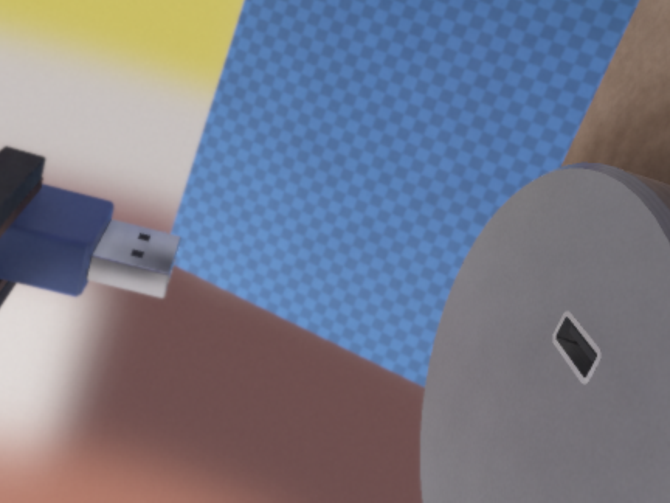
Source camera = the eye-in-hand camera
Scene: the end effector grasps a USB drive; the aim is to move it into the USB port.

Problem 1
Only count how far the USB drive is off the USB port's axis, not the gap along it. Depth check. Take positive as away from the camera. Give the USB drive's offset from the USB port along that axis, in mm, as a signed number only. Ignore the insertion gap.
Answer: -7.5

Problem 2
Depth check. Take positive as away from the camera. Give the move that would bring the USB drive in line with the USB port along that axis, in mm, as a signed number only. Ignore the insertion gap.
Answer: +7.5

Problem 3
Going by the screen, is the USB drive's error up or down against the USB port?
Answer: The error is down on the screen.

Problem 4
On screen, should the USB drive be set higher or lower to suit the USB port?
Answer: higher

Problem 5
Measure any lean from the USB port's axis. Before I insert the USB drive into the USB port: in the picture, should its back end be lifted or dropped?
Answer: Lifted
